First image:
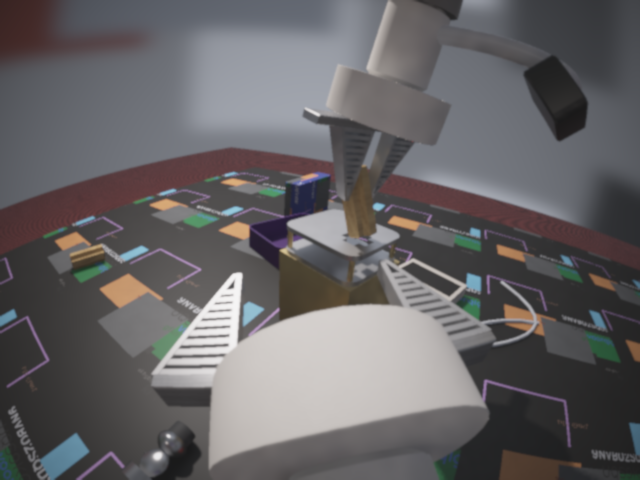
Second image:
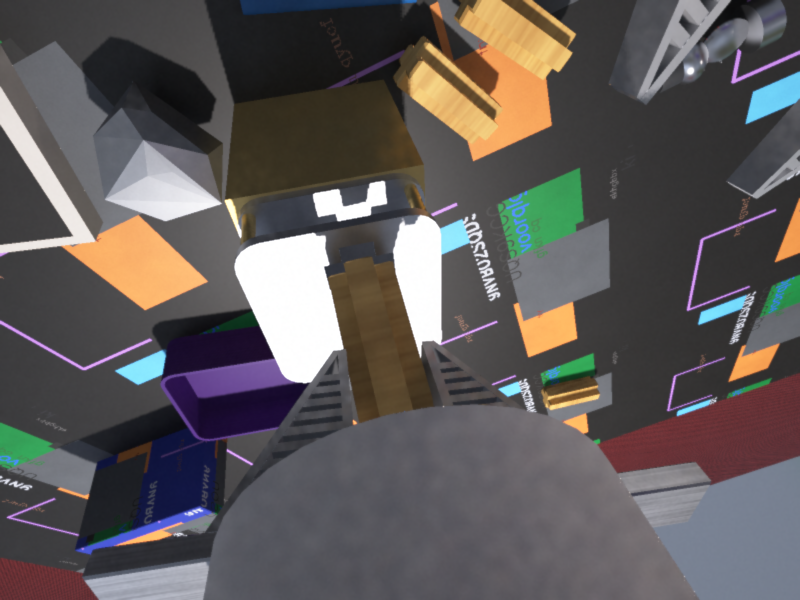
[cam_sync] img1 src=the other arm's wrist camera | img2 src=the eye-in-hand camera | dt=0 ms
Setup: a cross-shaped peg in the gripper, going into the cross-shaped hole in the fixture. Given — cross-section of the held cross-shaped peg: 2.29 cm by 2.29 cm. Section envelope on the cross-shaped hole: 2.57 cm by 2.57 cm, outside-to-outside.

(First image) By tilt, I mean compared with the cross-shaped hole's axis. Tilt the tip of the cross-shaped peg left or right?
Left
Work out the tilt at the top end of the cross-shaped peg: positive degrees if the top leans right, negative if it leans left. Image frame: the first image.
-16.7°
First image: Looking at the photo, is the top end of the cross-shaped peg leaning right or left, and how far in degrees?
Left, 16.7°
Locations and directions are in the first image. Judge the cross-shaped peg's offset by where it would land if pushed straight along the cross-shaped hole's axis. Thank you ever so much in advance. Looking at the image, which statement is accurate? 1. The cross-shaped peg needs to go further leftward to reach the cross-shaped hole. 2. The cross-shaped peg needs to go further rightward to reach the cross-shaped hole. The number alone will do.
1
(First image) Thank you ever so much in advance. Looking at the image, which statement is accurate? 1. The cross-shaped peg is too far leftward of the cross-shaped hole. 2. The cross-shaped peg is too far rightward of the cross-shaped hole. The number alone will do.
2
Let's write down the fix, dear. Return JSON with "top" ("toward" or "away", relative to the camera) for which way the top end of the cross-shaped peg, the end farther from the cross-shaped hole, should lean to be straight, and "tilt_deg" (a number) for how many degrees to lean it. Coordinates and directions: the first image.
{"top": "toward", "tilt_deg": 9.2}
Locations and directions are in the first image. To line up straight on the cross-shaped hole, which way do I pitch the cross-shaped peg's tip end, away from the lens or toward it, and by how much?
Away from the lens, 9.2°
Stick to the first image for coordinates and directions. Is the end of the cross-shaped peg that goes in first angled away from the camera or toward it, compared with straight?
toward
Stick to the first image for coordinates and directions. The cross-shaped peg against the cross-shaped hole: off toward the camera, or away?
toward the camera
